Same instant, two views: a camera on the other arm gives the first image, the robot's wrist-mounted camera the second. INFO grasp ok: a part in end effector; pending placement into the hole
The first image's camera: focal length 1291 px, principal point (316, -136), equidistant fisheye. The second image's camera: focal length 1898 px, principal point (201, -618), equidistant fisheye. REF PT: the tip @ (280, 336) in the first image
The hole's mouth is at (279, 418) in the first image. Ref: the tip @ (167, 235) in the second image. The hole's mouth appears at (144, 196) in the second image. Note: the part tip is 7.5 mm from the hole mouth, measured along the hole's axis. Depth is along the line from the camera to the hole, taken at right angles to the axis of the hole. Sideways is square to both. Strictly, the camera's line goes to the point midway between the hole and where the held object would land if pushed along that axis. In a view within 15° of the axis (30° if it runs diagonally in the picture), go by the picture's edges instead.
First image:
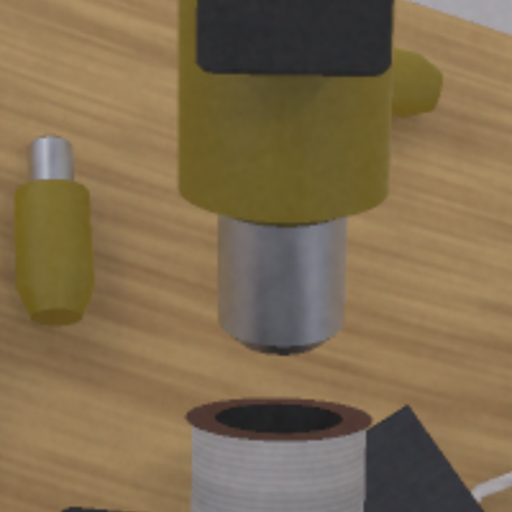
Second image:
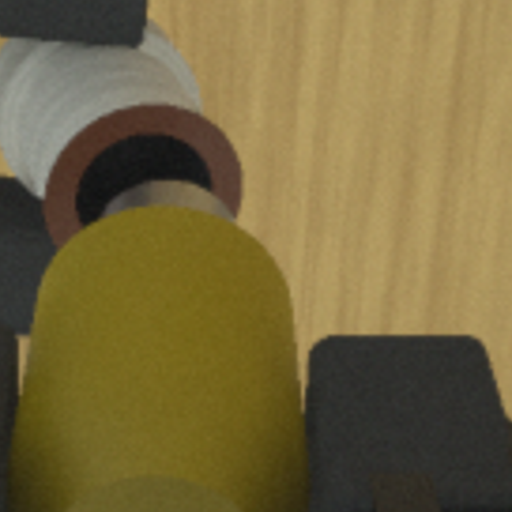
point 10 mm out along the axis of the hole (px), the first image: (280, 308)
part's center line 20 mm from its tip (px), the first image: (284, 118)
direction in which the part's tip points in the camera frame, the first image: [-0.02, 1.00, 0.07]
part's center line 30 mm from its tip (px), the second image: (159, 432)
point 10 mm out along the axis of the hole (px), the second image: (175, 249)
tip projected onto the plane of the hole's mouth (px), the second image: (144, 196)
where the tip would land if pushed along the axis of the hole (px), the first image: (279, 418)

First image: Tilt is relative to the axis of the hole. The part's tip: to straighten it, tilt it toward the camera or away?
Toward, by 15°.

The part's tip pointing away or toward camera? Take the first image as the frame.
away

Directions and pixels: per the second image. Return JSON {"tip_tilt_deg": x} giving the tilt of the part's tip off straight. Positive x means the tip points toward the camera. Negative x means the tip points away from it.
{"tip_tilt_deg": -8}

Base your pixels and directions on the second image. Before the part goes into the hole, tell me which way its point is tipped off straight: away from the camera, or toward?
Away

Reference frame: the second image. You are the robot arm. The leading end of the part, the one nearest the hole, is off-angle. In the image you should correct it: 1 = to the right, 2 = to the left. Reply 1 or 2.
2

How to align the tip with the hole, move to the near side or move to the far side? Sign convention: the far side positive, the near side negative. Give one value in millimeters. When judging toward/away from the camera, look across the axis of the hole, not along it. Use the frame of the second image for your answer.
0.0

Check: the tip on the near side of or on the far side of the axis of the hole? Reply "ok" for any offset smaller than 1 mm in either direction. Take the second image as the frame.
ok
